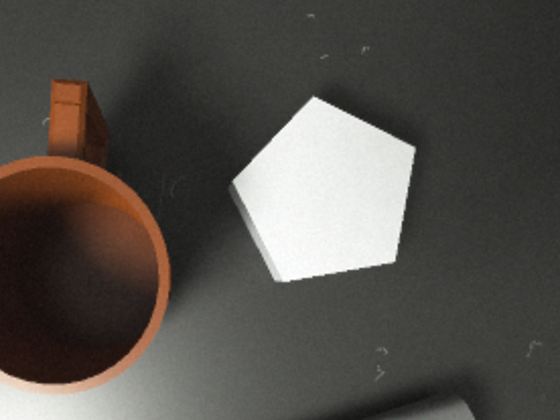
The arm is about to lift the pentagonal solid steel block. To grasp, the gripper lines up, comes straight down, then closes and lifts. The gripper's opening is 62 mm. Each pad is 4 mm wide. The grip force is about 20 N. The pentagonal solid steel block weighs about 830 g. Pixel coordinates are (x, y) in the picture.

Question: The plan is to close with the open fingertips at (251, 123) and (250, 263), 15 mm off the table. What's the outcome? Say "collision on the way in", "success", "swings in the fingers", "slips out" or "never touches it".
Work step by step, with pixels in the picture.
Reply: Way in: clear.
The fingers overlap it by 10 mm from their tips.
They meet a corner or a slope.
That's too steep for friction to hold.
Answer: slips out
